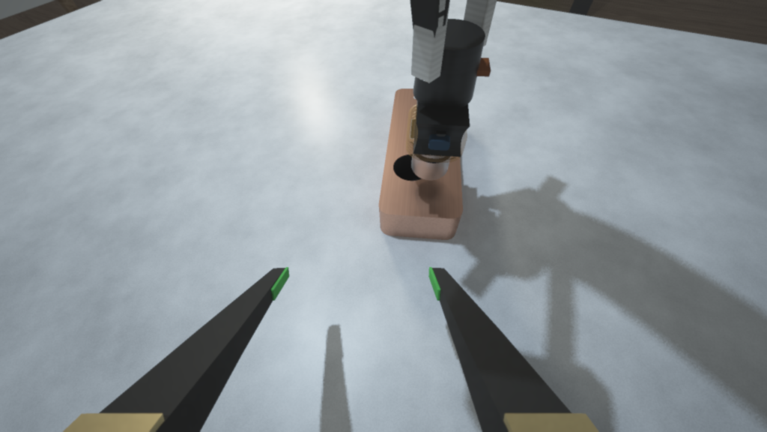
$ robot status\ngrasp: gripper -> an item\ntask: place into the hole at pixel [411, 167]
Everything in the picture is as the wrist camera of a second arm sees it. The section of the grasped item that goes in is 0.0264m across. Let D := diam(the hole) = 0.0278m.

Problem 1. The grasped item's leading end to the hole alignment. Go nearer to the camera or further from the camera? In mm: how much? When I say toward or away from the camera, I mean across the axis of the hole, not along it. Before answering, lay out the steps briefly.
Leading end at (429, 166), hole at (411, 167)
Gap along the axis ≈ 12.0 mm
Pushed straight in, it lands at (427, 178)
Its miss has a component of 9.6 px nearer to the camera
Scale that way ≈ 0.95 px/mm
Offset = 9.6 / 0.95 = 10.1 mm
So: further, 10.1 mm
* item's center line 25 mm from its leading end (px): (434, 140)
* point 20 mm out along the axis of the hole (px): (412, 147)
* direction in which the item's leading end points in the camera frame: [0.03, 0.54, 0.84]
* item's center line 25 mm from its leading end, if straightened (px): (433, 140)
